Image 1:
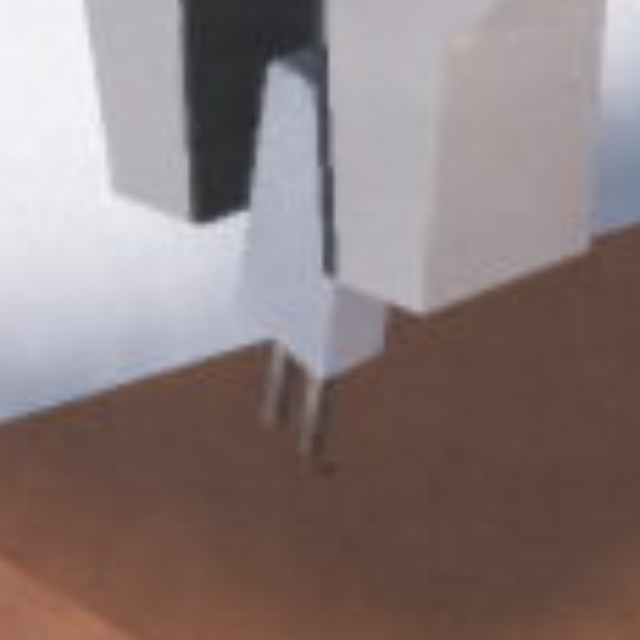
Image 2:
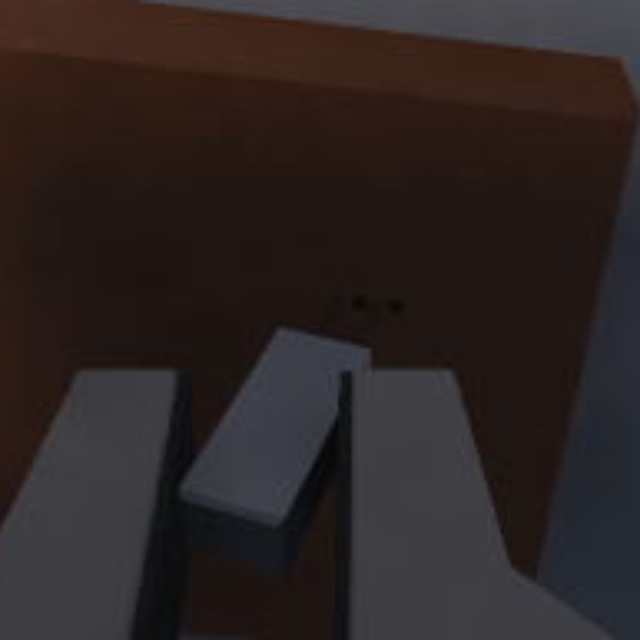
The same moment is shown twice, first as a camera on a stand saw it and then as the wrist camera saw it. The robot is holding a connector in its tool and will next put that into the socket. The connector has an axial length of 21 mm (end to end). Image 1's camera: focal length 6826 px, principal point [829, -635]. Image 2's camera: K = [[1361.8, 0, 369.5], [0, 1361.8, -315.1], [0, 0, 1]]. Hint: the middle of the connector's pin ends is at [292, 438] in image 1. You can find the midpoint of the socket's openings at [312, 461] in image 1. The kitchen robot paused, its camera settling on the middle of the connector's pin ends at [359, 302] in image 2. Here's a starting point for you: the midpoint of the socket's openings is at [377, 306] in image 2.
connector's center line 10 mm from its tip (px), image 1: [316, 269]
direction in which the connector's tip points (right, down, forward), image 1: [-0.15, 0.85, 0.51]
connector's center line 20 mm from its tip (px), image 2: [234, 526]
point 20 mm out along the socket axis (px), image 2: [394, 559]
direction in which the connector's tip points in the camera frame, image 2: [0.32, -0.17, 0.93]
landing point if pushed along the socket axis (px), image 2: [358, 280]
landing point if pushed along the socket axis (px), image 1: [296, 482]
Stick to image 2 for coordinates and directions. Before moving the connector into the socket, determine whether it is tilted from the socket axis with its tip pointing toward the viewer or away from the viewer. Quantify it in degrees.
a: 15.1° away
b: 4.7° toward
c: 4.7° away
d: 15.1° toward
c
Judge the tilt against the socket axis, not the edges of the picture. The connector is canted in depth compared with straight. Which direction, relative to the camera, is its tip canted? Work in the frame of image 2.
Away from the camera
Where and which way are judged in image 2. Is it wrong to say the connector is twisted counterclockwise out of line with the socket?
No
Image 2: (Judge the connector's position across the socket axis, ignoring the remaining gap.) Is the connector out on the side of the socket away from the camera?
No
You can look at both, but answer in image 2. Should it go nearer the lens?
No
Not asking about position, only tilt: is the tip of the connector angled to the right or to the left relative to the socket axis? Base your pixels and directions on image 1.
left
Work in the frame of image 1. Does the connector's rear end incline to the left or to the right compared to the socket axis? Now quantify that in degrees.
right, 10.2°
